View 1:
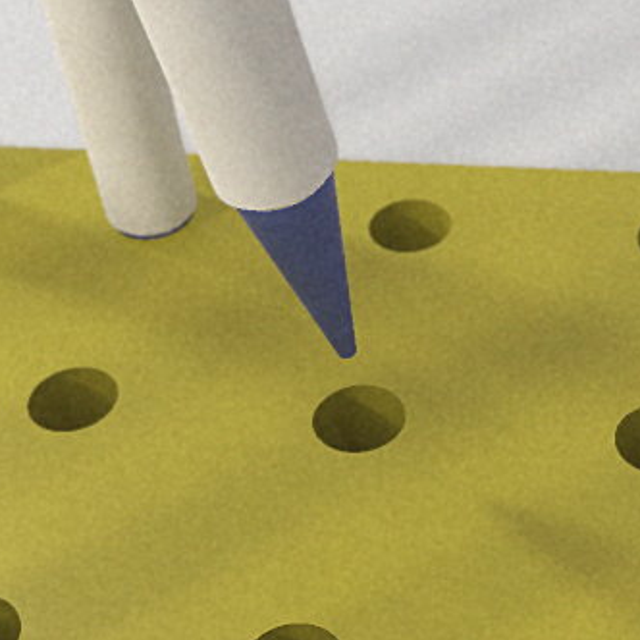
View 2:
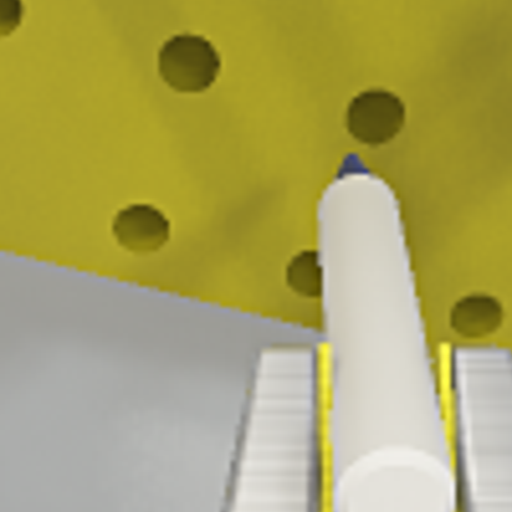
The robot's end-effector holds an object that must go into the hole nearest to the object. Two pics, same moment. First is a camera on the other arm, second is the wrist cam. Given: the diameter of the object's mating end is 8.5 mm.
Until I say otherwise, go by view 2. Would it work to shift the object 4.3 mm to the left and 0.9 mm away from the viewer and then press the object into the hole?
Not yet. That move goes the wrong way. Tilt the object's back end 8.8° away from the viewer, pivoting on its tip. Move the object 4.3 mm to the right and 0.9 mm away from the viewer. Then push it straight in.
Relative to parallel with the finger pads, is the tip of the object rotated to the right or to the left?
Right
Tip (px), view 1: (347, 351)
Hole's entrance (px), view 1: (359, 418)
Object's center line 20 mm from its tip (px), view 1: (278, 172)
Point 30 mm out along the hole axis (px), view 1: (317, 157)
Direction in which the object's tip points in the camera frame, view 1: [0.21, 0.59, 0.78]
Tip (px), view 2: (350, 158)
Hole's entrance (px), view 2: (375, 117)
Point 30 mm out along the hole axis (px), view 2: (392, 220)
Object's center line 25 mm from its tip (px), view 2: (359, 224)
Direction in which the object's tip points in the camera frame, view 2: [0.03, -0.51, 0.86]
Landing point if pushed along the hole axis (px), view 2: (345, 117)
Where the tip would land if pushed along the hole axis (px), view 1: (363, 451)
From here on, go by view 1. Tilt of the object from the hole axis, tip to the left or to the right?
Right
